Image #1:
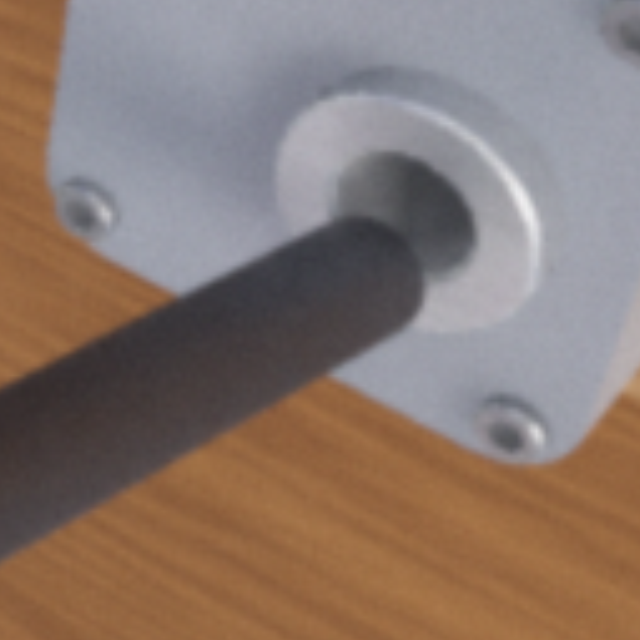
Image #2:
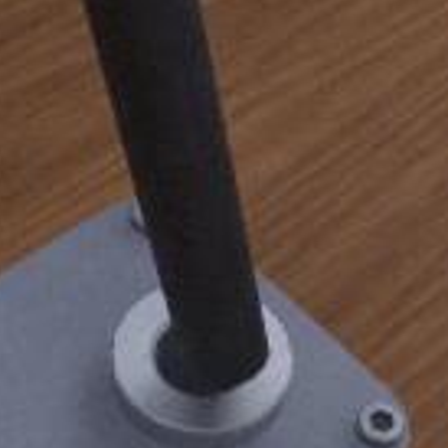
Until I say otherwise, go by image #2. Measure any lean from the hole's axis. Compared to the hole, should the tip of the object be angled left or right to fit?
Left.
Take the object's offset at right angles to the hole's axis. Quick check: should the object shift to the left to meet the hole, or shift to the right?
It should shift to the left.
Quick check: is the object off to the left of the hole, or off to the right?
It's off to the right.
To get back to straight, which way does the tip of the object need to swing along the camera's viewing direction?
Away from the camera
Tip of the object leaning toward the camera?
Yes
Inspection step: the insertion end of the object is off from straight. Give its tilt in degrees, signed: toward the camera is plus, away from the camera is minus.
6°
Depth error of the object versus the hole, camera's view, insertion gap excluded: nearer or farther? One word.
nearer
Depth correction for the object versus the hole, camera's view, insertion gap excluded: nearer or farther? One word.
farther
